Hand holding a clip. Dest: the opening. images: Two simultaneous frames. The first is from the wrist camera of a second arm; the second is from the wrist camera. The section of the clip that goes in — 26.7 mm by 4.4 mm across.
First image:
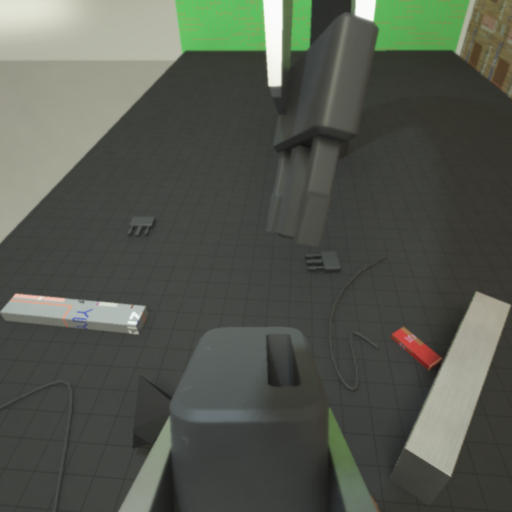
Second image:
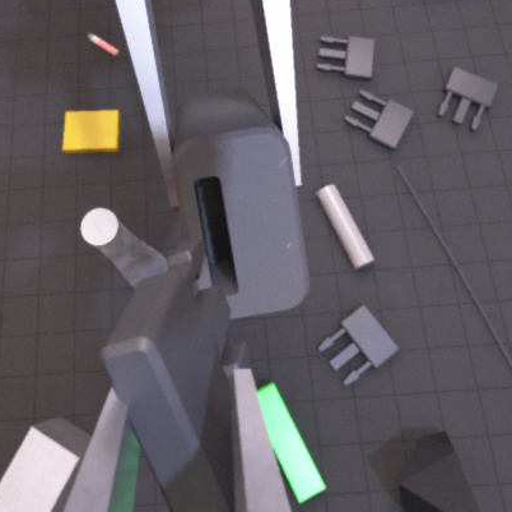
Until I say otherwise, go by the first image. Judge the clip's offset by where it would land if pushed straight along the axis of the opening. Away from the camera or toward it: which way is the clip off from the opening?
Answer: away
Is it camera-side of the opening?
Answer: No.
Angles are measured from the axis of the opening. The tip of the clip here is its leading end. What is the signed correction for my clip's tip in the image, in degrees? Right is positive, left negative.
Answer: 11°
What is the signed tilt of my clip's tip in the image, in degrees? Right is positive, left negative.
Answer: -11°
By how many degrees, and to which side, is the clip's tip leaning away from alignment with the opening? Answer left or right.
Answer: 11 degrees, left
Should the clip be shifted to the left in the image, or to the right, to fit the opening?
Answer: It should be shifted to the left.
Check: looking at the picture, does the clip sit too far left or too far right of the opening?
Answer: Too far right
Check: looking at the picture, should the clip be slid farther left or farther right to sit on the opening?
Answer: Farther left
